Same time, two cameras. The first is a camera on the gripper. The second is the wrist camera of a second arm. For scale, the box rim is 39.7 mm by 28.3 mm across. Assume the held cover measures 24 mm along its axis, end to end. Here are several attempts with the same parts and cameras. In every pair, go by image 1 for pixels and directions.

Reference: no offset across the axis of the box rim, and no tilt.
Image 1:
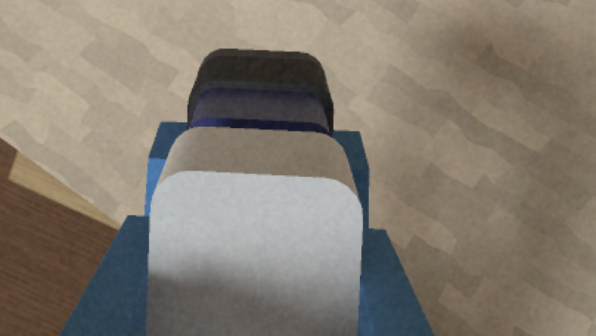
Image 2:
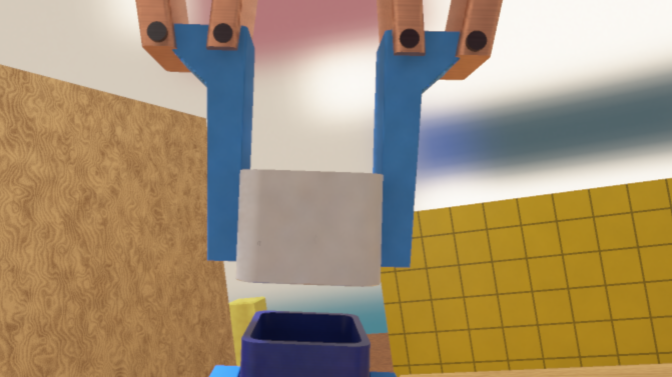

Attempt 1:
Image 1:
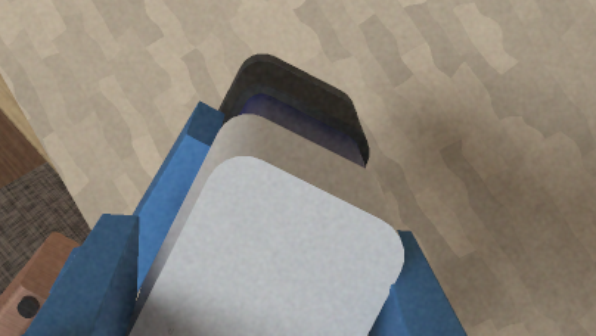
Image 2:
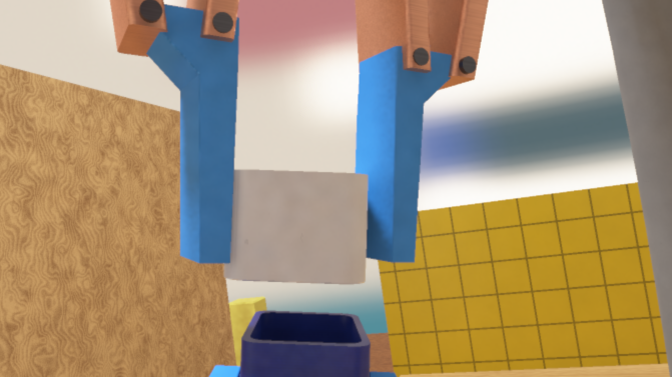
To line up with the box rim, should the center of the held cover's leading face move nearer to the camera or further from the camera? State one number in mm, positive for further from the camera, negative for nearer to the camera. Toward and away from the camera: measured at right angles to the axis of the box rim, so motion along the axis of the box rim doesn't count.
+3.6
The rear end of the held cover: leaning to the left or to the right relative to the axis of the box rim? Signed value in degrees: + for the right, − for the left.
0.0
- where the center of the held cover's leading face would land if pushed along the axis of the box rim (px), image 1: [260, 219]

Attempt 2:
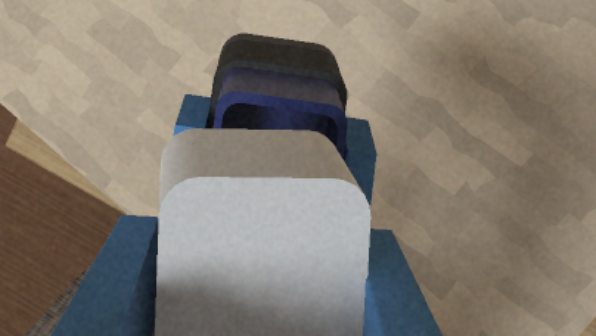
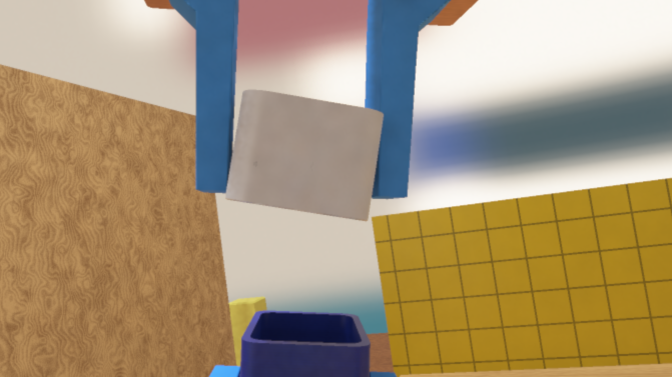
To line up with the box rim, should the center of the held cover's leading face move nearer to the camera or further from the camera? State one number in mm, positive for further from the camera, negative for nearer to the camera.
-0.6
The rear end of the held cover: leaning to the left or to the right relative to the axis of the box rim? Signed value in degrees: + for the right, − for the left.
+6.8
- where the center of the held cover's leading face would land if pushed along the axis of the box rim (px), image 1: [250, 190]

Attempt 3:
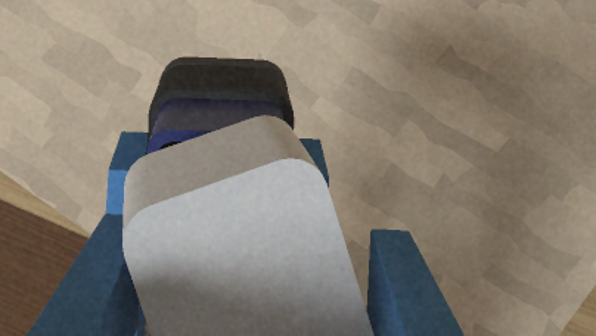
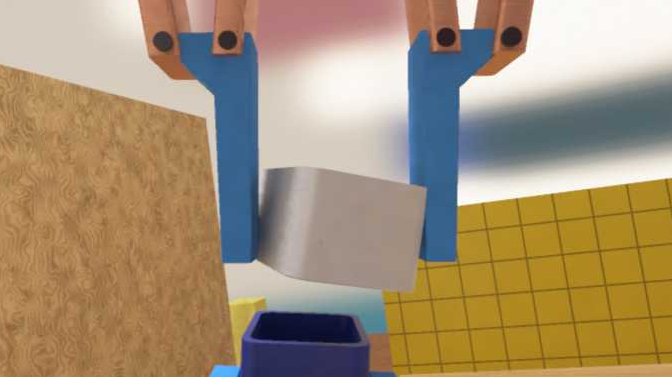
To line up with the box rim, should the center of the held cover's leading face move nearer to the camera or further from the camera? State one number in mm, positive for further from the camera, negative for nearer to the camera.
+2.6
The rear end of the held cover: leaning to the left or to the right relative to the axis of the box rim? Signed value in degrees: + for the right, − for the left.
+6.9
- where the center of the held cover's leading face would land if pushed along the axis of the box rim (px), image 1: [237, 218]
